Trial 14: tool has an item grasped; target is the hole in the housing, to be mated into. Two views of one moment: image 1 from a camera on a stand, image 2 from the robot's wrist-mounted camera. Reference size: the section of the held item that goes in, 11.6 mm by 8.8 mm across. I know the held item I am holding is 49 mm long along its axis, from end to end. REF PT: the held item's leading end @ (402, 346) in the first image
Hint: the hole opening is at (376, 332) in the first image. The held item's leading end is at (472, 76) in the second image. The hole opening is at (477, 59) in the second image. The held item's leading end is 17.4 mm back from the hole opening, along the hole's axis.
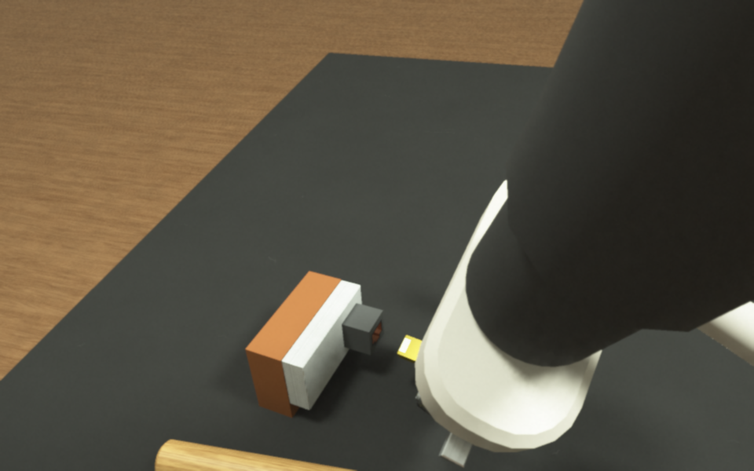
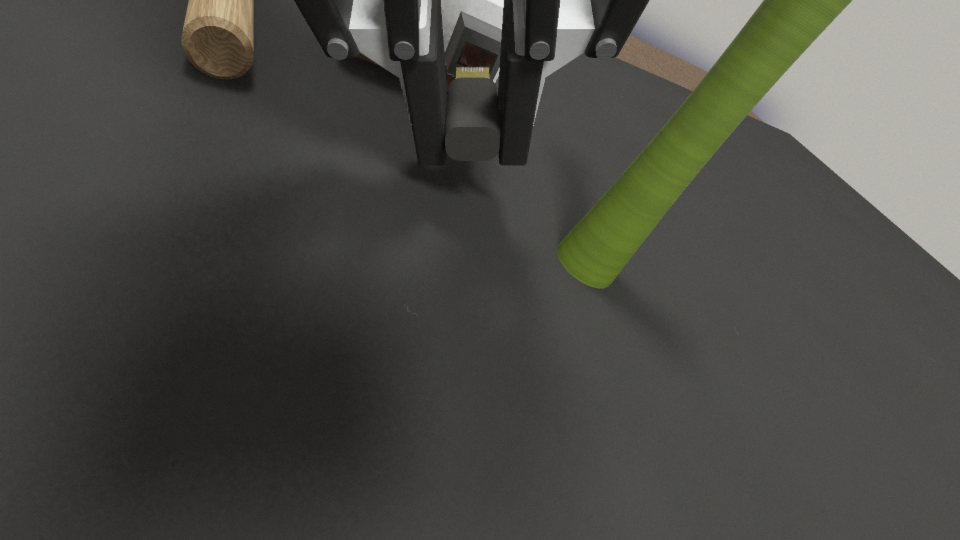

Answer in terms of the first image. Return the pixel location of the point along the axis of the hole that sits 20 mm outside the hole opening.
(409, 342)

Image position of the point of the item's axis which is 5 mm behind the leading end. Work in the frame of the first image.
(410, 349)

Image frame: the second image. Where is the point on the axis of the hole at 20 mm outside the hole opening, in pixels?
(483, 81)

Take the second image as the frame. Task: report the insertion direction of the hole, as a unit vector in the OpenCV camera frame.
[-0.10, -0.72, 0.69]

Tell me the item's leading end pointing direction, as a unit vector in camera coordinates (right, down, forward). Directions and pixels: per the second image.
[0.00, -0.69, 0.72]

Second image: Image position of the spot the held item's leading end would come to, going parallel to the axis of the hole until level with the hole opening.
(468, 57)

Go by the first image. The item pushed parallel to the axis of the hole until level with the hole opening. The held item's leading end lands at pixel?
(374, 337)

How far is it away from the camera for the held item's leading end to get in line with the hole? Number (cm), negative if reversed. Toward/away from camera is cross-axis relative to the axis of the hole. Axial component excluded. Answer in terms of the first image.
+0.2

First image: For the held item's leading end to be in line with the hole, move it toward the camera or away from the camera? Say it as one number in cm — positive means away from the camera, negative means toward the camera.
+0.2

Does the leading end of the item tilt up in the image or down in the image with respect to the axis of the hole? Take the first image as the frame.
up

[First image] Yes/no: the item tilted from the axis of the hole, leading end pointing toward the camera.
no

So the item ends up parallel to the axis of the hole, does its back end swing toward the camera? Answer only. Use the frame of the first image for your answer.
no

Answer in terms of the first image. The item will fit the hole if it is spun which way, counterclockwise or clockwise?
clockwise

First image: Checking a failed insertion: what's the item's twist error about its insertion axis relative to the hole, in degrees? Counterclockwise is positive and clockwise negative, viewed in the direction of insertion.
24.1°
